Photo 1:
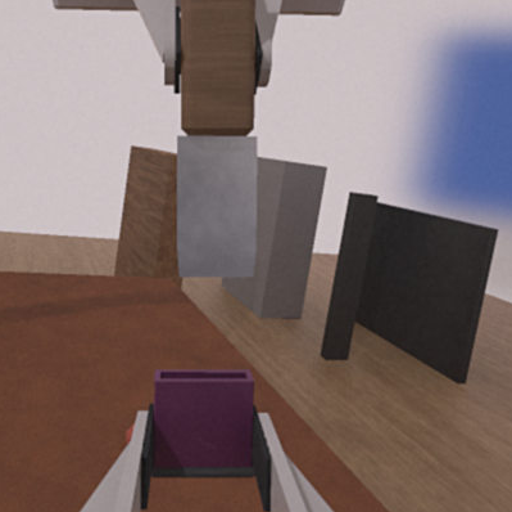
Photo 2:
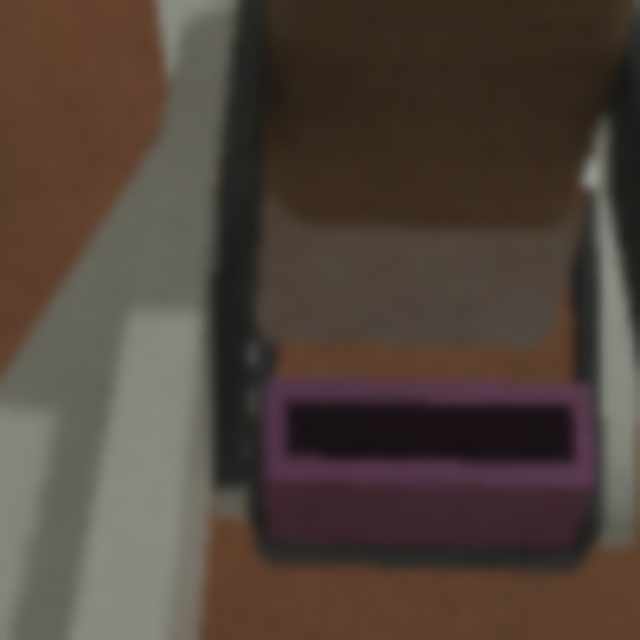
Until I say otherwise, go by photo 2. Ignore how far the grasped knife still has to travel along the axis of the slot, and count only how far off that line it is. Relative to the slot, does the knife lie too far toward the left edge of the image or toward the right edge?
It lies too far toward the left edge.
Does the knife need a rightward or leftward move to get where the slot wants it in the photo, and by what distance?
Rightward, 3 mm
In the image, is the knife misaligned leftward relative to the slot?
Yes
